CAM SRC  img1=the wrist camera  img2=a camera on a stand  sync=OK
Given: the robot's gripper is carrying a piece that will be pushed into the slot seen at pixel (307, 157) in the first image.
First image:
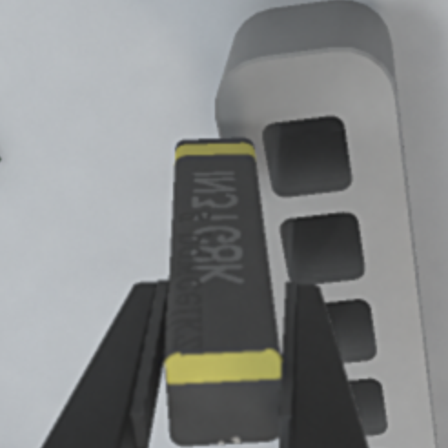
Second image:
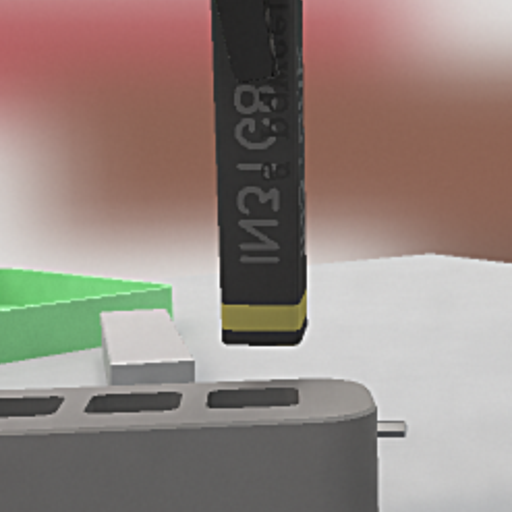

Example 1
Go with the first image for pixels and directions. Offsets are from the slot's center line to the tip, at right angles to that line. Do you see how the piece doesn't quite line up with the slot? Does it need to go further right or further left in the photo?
It needs to go further right.

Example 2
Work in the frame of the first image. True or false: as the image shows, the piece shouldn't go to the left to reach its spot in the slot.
True

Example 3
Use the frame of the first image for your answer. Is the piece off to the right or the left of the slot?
It's off to the left.

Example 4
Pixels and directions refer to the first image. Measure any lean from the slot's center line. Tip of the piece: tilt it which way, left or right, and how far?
7.1° to the right

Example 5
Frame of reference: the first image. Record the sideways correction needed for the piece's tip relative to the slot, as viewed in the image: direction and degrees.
Right, 7.1°

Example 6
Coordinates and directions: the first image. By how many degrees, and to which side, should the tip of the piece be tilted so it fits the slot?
7.1° to the right

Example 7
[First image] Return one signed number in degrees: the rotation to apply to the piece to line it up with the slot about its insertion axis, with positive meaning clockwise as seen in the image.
-9.1

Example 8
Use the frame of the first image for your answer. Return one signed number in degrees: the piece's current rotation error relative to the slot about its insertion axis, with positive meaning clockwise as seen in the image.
9.1

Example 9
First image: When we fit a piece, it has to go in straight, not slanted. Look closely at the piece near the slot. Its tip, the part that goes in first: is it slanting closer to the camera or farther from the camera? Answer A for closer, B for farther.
B
